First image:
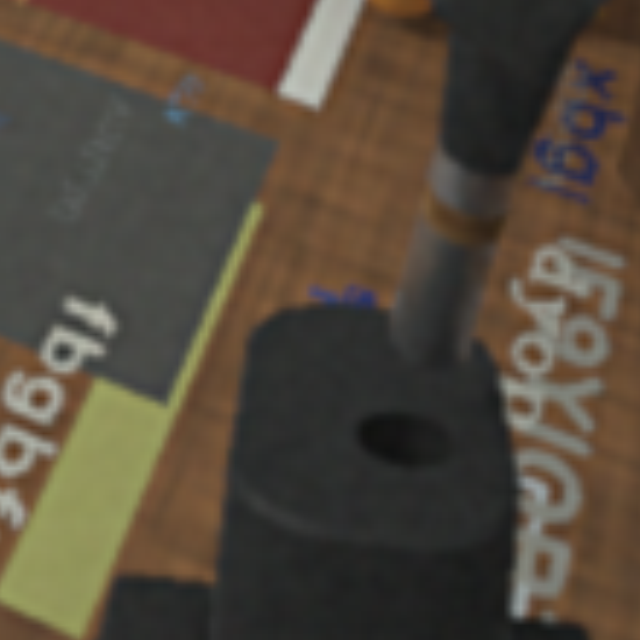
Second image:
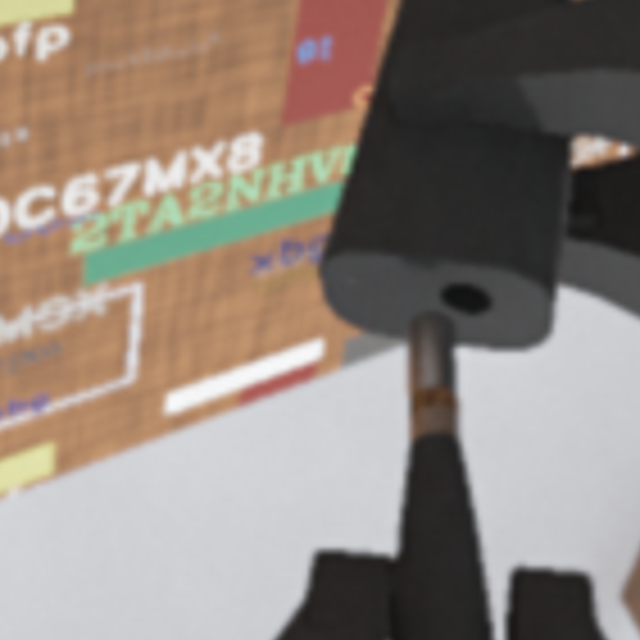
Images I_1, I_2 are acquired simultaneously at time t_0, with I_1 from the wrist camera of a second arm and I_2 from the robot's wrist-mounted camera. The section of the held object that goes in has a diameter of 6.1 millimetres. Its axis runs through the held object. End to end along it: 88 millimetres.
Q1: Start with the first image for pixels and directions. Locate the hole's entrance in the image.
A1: [404, 438]

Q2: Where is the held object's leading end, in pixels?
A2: [428, 340]

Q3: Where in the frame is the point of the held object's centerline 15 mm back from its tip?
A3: [478, 156]

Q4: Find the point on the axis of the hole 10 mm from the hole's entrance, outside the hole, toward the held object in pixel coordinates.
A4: [417, 289]

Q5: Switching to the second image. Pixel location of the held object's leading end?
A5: [430, 327]

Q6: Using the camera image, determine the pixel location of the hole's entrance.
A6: [466, 298]

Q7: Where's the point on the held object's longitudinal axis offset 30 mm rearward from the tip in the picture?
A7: [440, 591]

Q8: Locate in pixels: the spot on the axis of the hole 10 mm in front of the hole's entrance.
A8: [452, 377]

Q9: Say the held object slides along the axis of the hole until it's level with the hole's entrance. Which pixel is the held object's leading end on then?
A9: [438, 289]

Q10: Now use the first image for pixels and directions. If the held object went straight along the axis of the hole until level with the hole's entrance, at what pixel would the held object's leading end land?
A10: [421, 413]

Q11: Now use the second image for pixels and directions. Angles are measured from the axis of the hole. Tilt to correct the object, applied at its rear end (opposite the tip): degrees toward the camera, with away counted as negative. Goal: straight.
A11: -10.7°

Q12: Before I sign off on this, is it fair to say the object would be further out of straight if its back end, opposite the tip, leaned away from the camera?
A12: No

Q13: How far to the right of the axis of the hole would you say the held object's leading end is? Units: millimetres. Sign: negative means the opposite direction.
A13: -4

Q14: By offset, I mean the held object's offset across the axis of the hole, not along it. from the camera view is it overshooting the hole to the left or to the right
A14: to the left

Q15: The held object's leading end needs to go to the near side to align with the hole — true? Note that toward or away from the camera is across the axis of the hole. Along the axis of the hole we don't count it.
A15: No

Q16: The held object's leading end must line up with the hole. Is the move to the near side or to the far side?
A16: Far side

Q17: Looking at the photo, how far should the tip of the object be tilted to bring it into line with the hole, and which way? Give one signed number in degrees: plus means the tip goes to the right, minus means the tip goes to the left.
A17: 12.3°

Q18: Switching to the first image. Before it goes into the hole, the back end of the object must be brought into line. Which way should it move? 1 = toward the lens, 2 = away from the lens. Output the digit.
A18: 2

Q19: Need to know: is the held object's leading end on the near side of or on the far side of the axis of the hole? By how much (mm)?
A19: Far side, 4 mm

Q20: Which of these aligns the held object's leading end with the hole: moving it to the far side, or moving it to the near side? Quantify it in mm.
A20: Near side, 4 mm
